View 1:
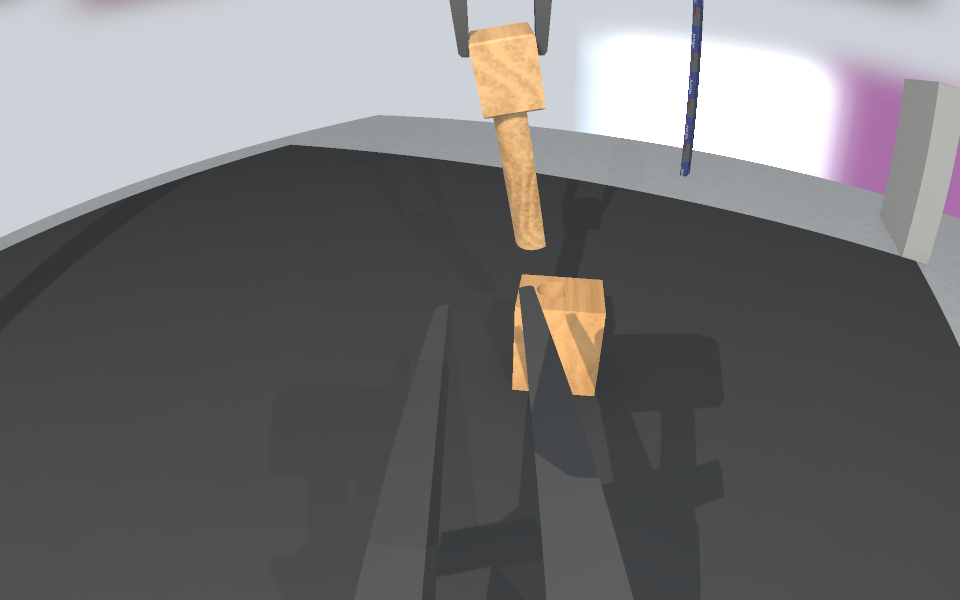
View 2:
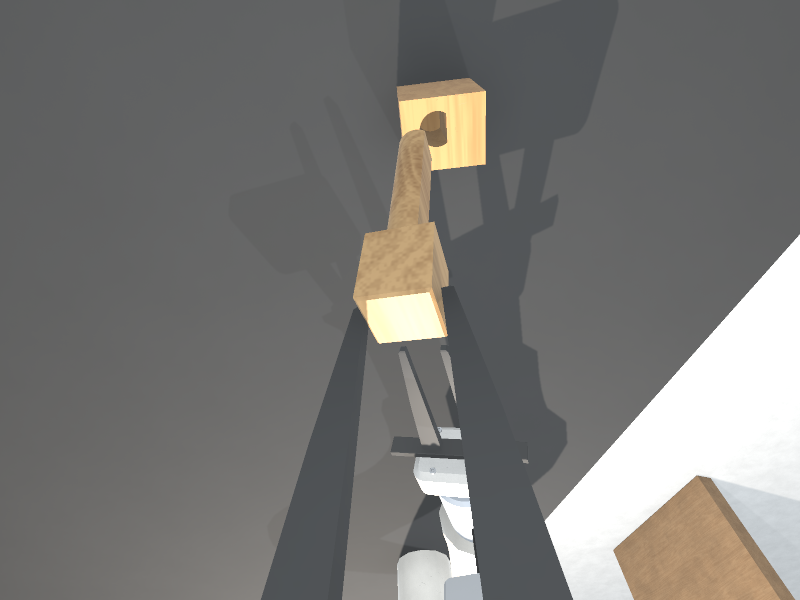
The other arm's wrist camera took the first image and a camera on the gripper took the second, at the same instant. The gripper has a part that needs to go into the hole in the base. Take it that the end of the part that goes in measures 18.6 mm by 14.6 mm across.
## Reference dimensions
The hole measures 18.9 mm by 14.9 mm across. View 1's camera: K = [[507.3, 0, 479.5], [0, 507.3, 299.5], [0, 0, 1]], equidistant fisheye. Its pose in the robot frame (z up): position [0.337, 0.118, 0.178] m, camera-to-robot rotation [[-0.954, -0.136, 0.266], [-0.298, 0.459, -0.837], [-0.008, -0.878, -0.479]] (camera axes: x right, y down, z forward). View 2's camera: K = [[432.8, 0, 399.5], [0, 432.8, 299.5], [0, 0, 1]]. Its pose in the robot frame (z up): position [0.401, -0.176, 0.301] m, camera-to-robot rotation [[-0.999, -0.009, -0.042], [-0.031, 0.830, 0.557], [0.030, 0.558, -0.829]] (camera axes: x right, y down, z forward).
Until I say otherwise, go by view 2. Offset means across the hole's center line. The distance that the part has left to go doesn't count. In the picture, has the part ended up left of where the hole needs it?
Yes
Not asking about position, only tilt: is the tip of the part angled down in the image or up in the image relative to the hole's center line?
up
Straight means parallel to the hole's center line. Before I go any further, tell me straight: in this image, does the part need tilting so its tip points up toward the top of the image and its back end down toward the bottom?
No
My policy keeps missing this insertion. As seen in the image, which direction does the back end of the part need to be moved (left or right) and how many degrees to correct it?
Right, 6 degrees
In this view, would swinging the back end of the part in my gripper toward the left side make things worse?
Yes
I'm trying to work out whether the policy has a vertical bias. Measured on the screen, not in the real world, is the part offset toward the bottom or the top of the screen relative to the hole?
Bottom
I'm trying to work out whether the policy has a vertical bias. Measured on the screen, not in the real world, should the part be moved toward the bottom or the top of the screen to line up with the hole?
Top
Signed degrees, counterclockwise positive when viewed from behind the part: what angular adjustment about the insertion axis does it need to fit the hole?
-10
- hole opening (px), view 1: (554, 289)
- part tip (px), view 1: (533, 240)
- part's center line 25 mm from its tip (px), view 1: (527, 199)
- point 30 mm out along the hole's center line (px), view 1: (557, 237)
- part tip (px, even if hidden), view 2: (418, 146)
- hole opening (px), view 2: (436, 129)
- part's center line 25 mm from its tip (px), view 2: (415, 175)
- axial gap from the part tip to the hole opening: 28 mm
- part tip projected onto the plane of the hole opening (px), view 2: (414, 132)
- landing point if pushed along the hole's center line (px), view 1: (531, 288)
